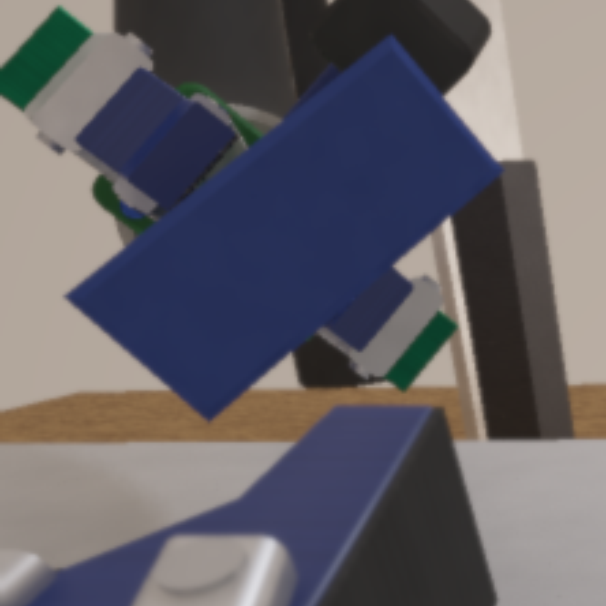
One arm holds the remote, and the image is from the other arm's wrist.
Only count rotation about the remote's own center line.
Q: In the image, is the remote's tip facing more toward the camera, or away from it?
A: Toward
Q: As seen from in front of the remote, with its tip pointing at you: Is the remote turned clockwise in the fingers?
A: Yes
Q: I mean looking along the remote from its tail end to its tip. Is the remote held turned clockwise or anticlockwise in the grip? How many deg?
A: Anticlockwise, 9°
